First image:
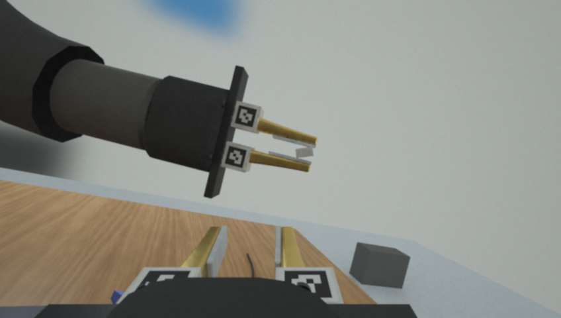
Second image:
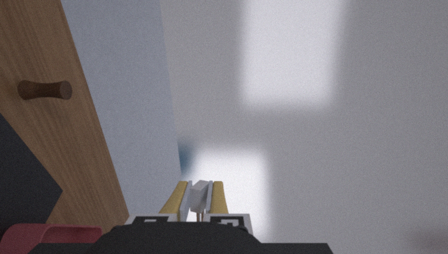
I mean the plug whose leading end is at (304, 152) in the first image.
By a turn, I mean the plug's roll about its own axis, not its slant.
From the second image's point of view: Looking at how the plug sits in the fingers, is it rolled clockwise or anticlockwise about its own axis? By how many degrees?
Clockwise, 22 degrees
